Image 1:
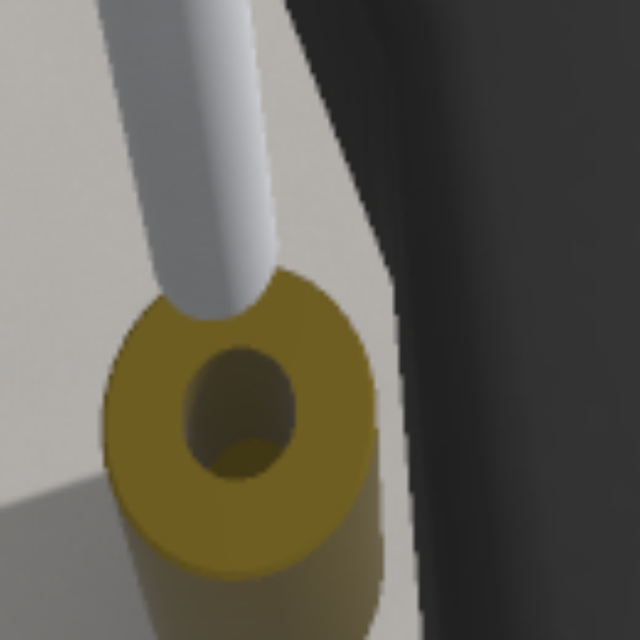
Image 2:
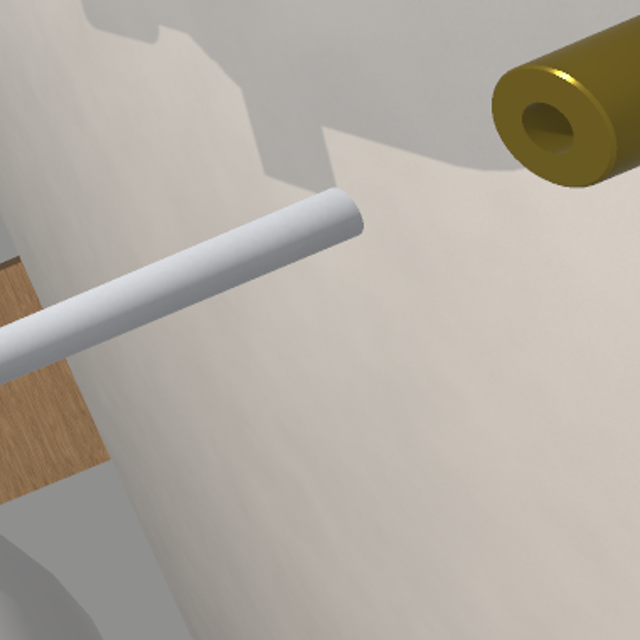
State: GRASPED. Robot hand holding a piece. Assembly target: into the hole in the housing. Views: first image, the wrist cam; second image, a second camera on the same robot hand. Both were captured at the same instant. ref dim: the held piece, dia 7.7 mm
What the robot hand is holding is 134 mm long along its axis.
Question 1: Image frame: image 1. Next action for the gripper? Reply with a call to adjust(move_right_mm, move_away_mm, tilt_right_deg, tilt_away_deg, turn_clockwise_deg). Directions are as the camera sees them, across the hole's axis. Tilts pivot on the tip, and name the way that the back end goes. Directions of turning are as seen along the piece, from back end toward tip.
adjust(-0.2, 0.0, 0, 0, 0)
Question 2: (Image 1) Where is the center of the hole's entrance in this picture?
[238, 412]
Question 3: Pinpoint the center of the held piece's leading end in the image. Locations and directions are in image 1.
[214, 249]
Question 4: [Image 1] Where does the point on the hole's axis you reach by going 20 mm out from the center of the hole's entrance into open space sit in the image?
[222, 312]
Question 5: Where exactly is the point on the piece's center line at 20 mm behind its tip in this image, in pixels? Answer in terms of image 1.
[193, 118]
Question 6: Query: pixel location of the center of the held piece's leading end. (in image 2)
[344, 211]
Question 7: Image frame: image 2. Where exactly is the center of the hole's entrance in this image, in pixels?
[547, 127]
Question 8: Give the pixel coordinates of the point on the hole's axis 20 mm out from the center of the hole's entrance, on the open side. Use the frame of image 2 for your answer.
[415, 183]
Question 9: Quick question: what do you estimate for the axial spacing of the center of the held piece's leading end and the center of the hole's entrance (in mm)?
30.8
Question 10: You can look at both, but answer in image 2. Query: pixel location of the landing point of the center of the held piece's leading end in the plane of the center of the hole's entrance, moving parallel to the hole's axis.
[546, 126]
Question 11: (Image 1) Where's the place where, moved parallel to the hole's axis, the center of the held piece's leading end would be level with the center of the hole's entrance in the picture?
[241, 411]
